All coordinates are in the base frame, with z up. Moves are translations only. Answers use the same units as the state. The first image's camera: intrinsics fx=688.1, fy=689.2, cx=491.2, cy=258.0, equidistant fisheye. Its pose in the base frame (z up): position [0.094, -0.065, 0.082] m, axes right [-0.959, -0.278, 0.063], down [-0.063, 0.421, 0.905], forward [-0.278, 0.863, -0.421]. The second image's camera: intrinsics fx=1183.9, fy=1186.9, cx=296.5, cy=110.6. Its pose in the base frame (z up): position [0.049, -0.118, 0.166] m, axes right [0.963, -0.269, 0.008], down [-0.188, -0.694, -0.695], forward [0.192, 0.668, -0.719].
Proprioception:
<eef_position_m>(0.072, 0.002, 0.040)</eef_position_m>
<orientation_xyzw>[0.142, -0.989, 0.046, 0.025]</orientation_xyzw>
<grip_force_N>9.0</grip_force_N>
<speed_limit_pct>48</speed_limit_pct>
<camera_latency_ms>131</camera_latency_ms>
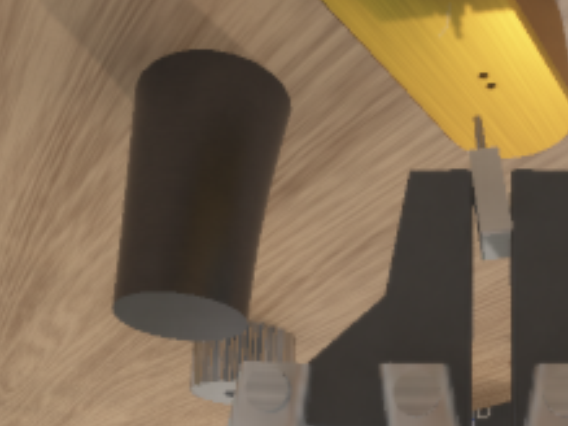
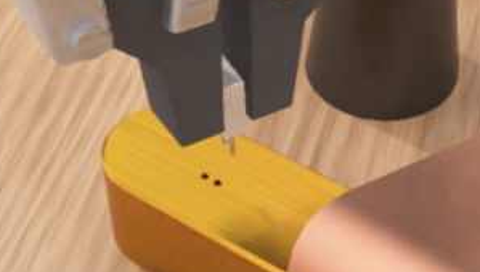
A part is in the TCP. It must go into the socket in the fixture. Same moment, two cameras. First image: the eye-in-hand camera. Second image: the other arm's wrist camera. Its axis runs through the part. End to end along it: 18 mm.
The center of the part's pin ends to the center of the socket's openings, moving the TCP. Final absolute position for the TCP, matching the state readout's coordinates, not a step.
(0.069, 0.005, 0.030)
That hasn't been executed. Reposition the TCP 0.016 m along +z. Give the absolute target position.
(0.072, 0.002, 0.056)
